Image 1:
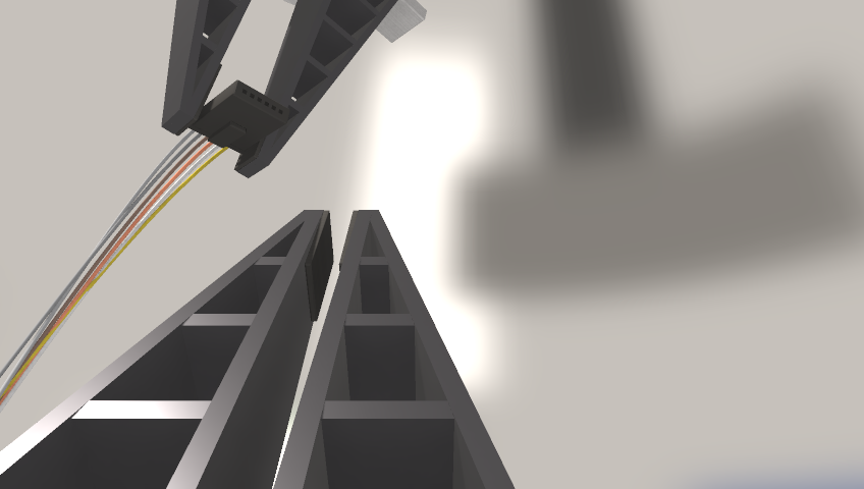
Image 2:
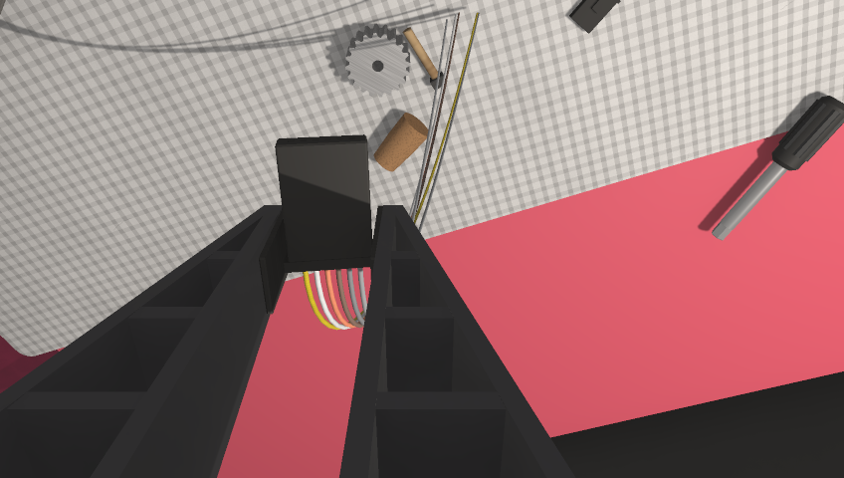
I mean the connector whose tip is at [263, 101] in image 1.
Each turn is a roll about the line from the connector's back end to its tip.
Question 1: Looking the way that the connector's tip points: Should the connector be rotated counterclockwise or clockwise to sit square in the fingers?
Counterclockwise

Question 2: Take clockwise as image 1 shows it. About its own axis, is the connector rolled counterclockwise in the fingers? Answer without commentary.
Yes
